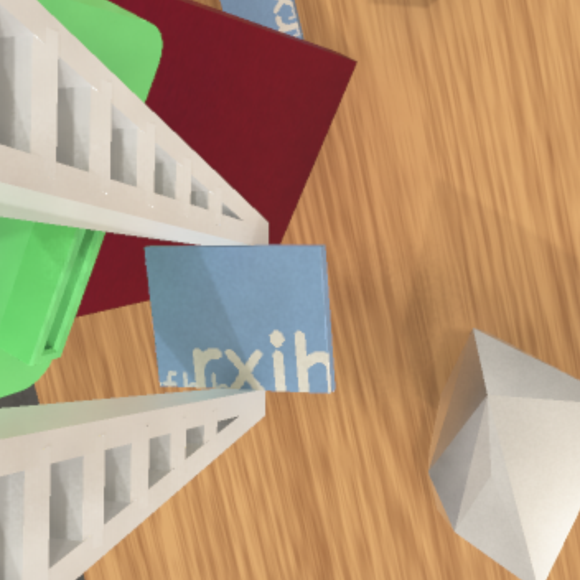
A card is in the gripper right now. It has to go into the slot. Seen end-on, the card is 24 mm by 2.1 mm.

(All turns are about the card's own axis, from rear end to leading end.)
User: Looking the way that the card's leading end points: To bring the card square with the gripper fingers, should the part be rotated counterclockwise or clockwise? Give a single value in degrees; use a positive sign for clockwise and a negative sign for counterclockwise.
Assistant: 12

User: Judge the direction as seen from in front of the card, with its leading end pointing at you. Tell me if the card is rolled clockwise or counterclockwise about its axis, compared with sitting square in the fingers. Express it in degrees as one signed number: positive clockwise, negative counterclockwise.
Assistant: 12
